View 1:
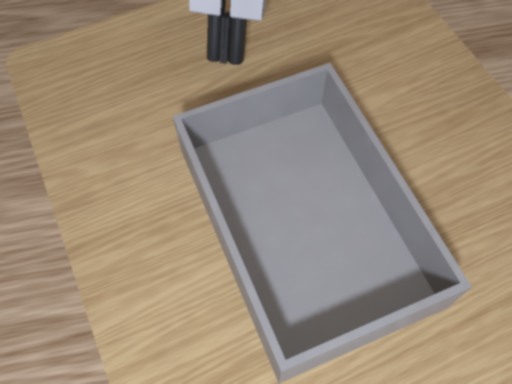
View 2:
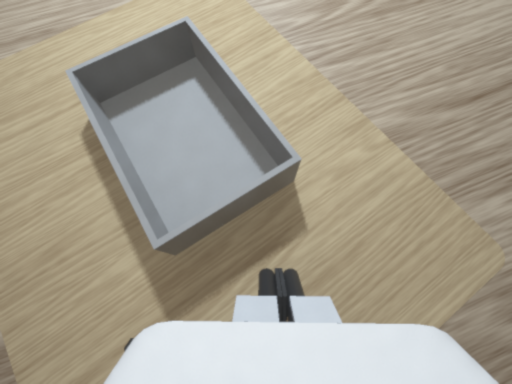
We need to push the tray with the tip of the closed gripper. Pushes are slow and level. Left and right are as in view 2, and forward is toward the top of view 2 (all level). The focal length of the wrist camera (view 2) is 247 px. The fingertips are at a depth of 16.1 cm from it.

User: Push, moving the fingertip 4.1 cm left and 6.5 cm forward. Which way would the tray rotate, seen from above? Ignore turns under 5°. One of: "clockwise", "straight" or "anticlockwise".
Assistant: straight

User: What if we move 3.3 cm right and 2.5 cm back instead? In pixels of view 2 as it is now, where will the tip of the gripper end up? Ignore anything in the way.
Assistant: (333, 322)

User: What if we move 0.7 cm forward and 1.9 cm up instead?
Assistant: (280, 266)
